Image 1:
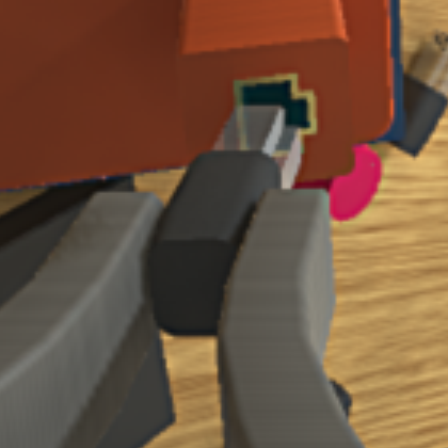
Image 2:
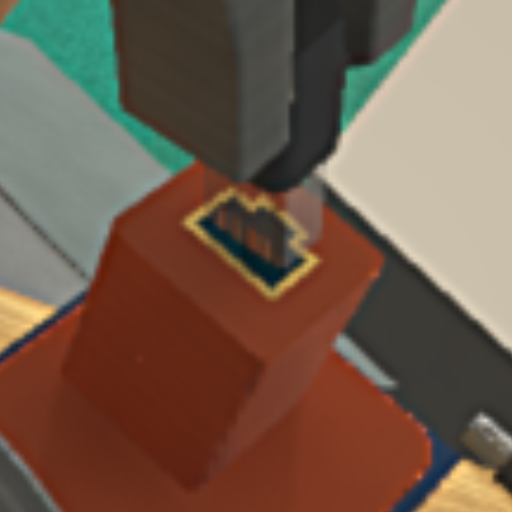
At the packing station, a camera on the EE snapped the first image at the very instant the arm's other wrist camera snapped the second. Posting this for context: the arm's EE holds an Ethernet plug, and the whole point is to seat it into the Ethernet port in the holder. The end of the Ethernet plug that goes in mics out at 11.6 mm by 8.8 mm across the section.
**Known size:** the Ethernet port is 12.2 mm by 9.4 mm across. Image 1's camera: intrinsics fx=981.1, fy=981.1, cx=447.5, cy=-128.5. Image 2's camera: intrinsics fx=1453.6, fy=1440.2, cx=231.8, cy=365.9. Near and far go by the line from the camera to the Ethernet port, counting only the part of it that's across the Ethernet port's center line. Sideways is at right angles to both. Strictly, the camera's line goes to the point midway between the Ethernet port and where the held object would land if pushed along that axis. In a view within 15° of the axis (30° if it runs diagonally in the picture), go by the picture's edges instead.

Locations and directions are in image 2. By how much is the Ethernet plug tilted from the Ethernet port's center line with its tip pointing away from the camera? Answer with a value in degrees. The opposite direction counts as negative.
8
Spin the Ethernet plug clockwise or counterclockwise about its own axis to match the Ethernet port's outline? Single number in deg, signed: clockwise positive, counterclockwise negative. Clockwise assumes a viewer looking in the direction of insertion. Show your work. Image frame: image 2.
Across its tip, its midline runs from (223, 201) to (302, 254)
Matched to the Ethernet port, that would run from (224, 201) to (302, 254)
So it's rolled about 0°
=> 0
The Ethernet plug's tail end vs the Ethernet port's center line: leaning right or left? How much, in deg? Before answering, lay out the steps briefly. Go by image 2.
Tip at (262, 227)
10 mm back along its center line: (264, 171)
If it were straight, that would be at (290, 171)
The difference has a component of 23.3 px left
At about 9.24 px/mm, that's 23.3 / 9.24 = 2.5 mm
Its tail end leans asin(2.5 / 10) = 14° that way, so its tip points right
=> left, 14 degrees
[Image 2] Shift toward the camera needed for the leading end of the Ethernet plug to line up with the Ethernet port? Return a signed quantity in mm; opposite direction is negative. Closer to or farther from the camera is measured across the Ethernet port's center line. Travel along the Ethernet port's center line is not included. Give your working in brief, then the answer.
Image 2: tip at (262, 227), Ethernet port at (251, 242)
Image 1: tip at (262, 143), Ethernet port at (269, 117)
Let g be the gap along the axis, d the offset away from image 2's camera, and s the offset to the right in image 2
s ≈ 0.4 mm
In image 2 it looks 2.0 mm out along the axis: 0.67 g + 0.74 d = 2.0
In image 1 it looks 3.5 mm out along the axis: 0.59 g - 0.31 d + 0.75 s = 3.5
Solving: g = 4.6 mm, d = -1.5 mm
=> -1.5
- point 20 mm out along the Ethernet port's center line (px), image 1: (273, 211)
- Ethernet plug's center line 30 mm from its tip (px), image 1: (206, 267)
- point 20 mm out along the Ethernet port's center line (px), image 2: (306, 128)
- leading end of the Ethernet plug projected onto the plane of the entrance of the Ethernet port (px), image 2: (250, 251)
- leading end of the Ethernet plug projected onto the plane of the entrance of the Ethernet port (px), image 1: (261, 123)
